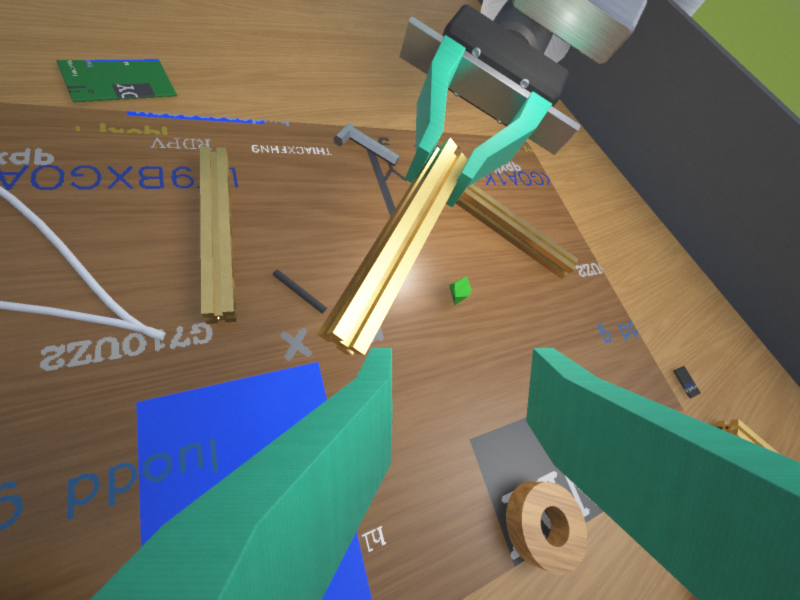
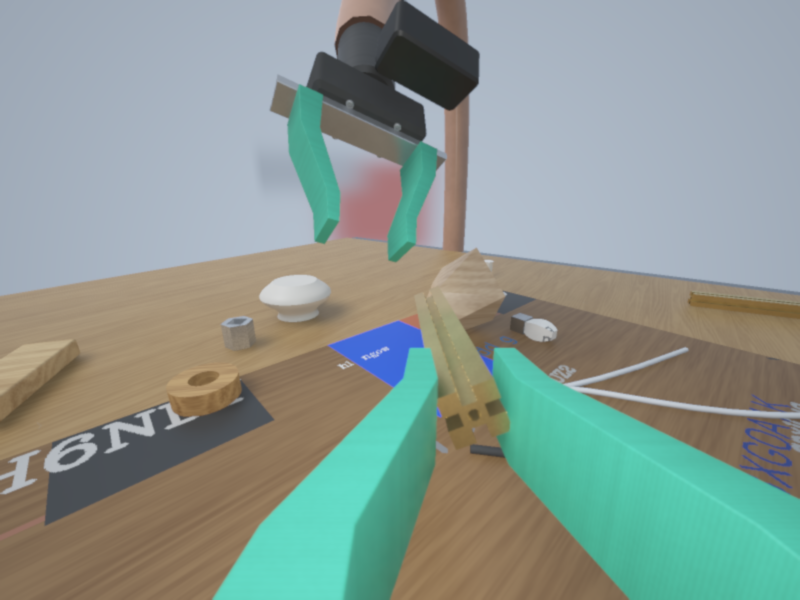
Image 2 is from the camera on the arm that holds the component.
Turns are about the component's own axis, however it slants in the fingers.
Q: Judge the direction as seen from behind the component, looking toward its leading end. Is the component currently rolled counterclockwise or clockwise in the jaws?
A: counterclockwise

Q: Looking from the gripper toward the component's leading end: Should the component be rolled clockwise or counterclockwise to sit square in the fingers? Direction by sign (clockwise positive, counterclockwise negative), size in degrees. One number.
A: +23

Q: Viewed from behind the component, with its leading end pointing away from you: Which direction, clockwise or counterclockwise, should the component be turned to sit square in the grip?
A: clockwise
